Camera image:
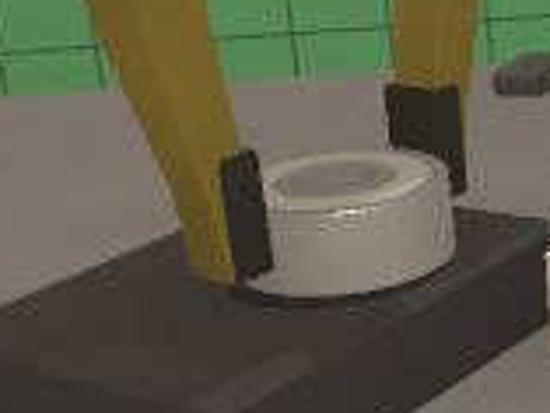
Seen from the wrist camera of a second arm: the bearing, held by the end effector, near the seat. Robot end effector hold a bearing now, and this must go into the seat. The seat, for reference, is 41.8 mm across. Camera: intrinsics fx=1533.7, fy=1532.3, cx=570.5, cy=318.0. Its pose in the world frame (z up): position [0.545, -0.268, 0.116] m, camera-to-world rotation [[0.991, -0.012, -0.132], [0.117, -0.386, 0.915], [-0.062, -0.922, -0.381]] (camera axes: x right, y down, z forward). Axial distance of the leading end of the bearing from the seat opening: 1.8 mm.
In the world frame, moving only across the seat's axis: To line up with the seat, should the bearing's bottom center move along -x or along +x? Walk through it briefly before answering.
Move right ≈ -2.4 mm, along [0.96, 0.30, 0.00]
Move to the far side ≈ 0.2 mm, along [-0.30, 0.96, 0.00]
x: -2.4 × 0.96 + 0.2 × -0.3 = -2.4 mm
Answer: -x
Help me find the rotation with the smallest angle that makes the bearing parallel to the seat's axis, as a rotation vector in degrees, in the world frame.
[0, 0, 0]
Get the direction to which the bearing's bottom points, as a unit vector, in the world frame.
[0.00, 0.00, -1.00]
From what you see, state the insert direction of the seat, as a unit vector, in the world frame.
[0.00, 0.00, -1.00]
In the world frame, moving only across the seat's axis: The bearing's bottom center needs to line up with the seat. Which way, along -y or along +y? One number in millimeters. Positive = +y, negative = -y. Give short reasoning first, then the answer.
Move right ≈ -2.4 mm, along [0.96, 0.30, 0.00]
Move to the far side ≈ 0.2 mm, along [-0.30, 0.96, 0.00]
y: -2.4 × 0.3 + 0.2 × 0.96 = -0.5 mm
Answer: -0.5
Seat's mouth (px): [332, 265]
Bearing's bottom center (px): [344, 254]
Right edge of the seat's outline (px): [443, 252]
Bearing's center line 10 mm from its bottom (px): [338, 203]
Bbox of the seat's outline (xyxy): [219, 228, 444, 307]
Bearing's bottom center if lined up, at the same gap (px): [331, 256]
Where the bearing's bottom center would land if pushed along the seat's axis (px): [345, 264]
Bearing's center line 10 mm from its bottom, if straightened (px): [338, 203]
